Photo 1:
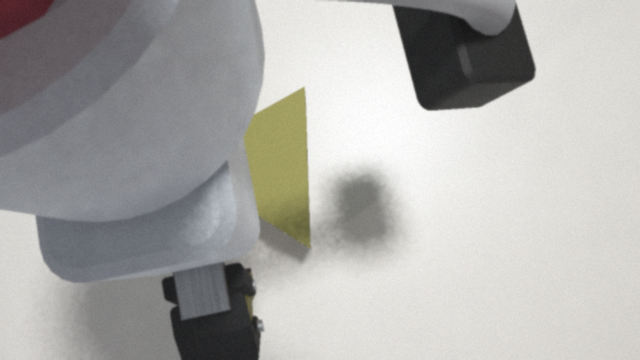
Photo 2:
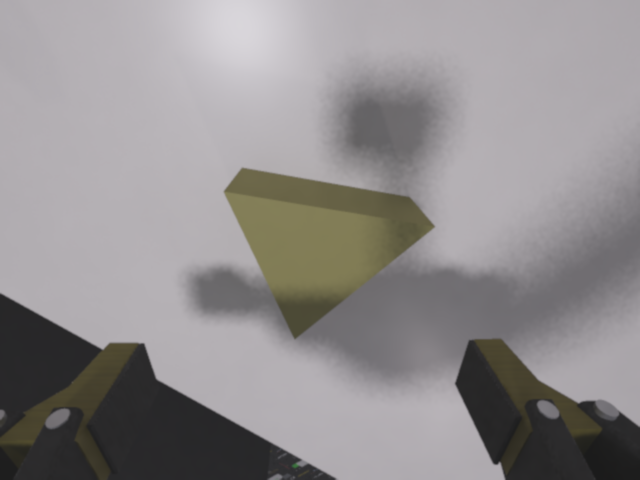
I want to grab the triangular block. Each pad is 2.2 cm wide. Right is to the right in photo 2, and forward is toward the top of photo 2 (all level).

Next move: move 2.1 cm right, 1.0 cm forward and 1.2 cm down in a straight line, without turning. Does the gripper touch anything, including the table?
No.
